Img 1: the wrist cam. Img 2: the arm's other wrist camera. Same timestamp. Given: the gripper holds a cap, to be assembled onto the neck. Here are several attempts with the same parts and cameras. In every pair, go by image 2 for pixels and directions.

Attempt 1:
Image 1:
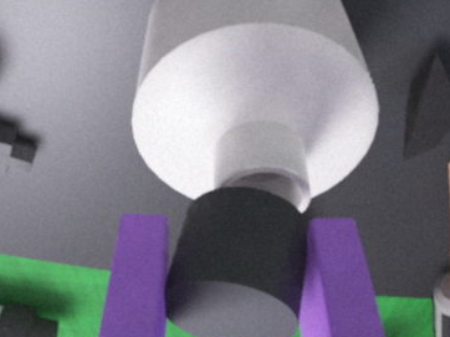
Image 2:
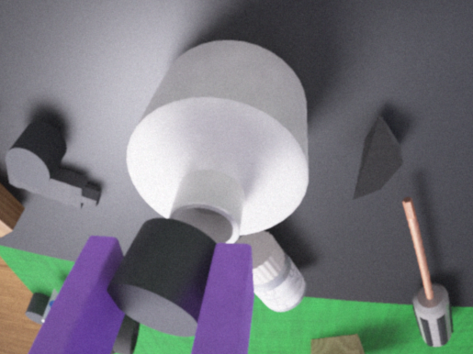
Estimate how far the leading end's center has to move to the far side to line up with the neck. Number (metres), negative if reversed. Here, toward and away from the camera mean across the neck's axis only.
0.0015

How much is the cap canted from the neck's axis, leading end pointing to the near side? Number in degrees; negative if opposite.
4

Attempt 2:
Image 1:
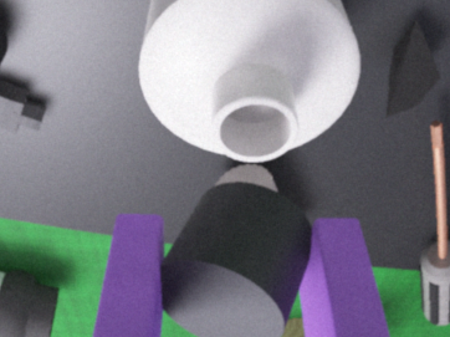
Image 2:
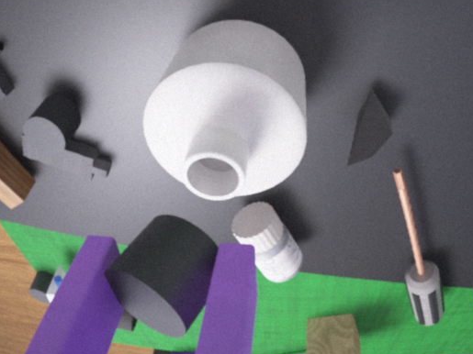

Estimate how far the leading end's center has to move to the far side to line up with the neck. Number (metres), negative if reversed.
0.0010

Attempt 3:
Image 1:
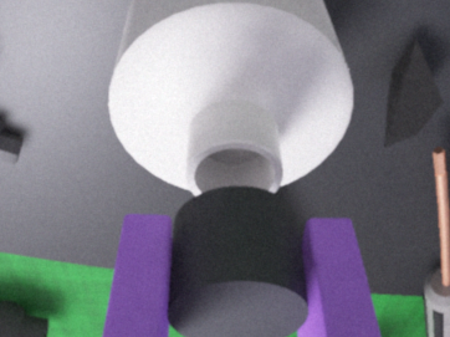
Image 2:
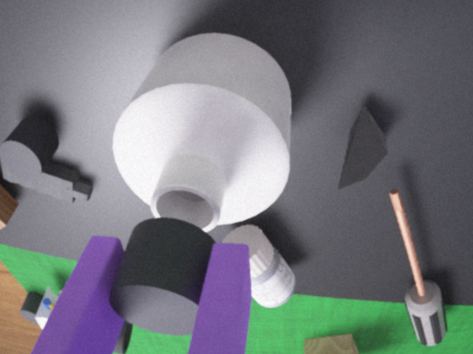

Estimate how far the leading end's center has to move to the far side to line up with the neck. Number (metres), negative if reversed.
0.0000

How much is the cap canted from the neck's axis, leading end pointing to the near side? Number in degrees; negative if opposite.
0
